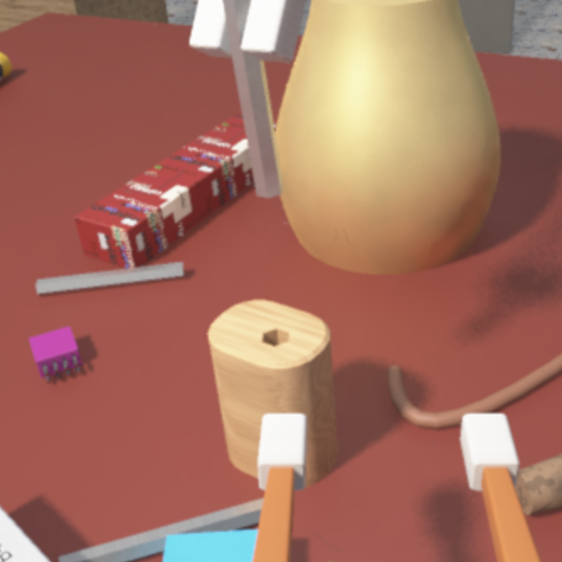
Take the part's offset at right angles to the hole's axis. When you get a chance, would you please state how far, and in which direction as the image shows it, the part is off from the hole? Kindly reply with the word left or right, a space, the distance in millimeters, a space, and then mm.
right 2.7 mm

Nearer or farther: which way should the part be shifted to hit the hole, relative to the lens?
Nearer

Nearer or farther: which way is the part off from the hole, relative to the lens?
Farther

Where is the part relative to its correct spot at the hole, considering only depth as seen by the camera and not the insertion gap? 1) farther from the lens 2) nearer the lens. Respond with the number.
1

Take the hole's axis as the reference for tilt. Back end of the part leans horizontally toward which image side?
Left

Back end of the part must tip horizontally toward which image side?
Right

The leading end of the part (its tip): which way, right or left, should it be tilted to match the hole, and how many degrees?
Left, 3°

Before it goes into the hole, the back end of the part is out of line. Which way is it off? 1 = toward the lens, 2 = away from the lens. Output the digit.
2

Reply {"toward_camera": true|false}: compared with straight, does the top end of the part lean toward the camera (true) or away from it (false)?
{"toward_camera": false}

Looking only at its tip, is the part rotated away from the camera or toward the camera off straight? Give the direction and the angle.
Toward the camera, 5°
